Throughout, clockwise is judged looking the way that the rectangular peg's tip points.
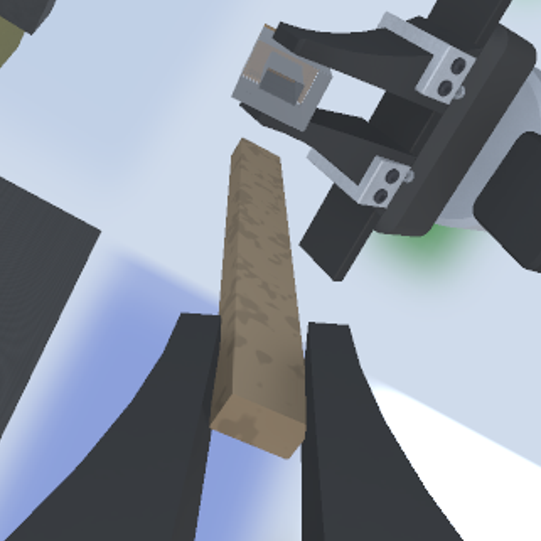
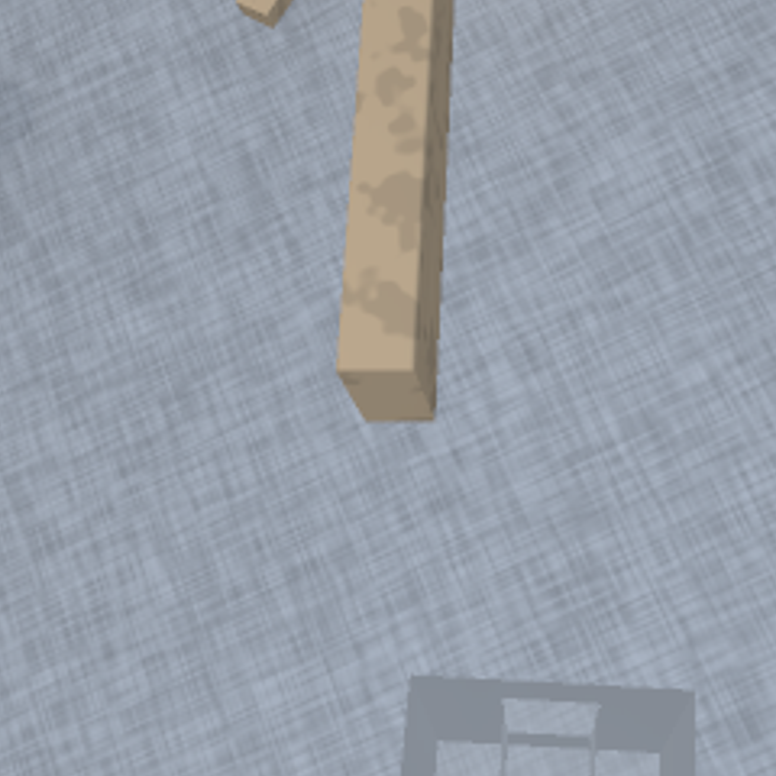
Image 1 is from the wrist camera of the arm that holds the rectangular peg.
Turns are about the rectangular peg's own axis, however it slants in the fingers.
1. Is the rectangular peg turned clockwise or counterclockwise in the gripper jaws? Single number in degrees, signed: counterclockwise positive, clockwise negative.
-26
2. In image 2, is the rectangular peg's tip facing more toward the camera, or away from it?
Toward
